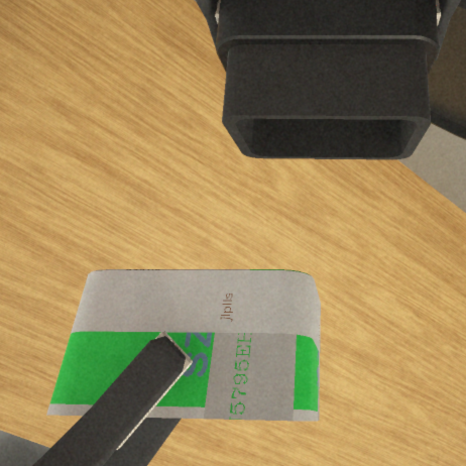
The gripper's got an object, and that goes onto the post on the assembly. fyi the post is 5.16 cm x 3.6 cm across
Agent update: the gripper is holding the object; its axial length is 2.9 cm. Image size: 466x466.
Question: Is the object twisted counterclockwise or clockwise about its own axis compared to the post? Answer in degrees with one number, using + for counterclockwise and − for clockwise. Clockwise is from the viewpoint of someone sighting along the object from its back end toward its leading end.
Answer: 3
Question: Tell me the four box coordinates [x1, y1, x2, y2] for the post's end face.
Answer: [216, 115, 435, 160]
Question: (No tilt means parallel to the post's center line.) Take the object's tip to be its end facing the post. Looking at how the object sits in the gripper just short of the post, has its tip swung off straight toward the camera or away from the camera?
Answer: Its tip has swung 14° away from the camera.
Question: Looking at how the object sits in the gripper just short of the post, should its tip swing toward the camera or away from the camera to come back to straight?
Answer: Its tip should swing 14° toward the camera.
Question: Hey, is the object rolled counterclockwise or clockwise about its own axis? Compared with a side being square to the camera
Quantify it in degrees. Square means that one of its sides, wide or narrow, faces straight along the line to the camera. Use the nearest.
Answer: Counterclockwise, 17 deg
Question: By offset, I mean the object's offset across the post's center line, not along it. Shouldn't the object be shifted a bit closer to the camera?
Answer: Yes
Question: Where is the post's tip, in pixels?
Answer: [325, 140]
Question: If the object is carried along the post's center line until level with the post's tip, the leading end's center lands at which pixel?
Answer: [227, 149]
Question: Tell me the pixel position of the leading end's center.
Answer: [214, 290]
